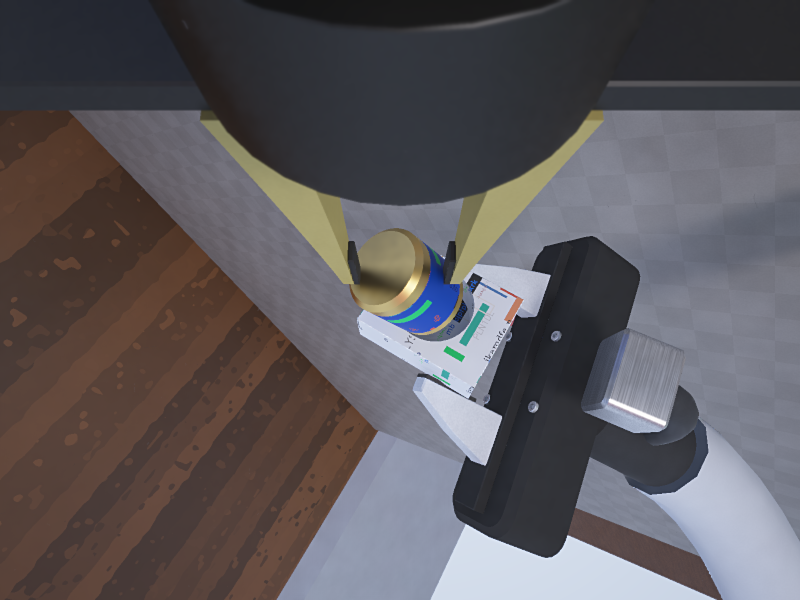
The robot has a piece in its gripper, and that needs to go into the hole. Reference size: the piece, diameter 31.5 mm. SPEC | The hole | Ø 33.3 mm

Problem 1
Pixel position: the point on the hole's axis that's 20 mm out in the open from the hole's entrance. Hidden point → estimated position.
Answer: [437, 282]
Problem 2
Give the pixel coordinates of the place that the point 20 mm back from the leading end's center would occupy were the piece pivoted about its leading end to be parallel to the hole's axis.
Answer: [432, 276]
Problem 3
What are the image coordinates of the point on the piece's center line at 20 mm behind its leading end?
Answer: [402, 280]
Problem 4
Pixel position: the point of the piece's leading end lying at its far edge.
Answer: [432, 266]
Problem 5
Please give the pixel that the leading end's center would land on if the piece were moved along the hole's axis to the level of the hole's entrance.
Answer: [428, 305]
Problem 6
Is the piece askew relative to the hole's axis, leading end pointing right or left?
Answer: right
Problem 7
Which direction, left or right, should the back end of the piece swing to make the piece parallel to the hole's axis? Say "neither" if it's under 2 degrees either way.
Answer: right
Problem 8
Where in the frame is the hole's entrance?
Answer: [434, 303]
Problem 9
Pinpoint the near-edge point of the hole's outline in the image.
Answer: [429, 341]
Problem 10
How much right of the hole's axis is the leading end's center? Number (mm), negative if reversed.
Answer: -2.1
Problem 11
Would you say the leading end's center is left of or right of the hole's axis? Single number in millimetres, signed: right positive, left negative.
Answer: -2.1
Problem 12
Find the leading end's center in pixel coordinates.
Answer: [429, 298]
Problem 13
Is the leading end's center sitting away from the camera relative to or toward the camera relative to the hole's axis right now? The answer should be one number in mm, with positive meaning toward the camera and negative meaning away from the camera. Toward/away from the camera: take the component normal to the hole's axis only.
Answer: 1.5
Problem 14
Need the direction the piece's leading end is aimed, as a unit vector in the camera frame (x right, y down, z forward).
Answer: [0.54, 0.31, 0.78]
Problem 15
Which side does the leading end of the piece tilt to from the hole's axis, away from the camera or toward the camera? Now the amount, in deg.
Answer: away, 7 degrees
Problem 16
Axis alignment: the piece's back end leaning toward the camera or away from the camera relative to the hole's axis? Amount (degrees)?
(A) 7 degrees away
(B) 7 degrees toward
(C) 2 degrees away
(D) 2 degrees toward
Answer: B
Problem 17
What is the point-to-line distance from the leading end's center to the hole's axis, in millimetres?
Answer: 2.5 mm
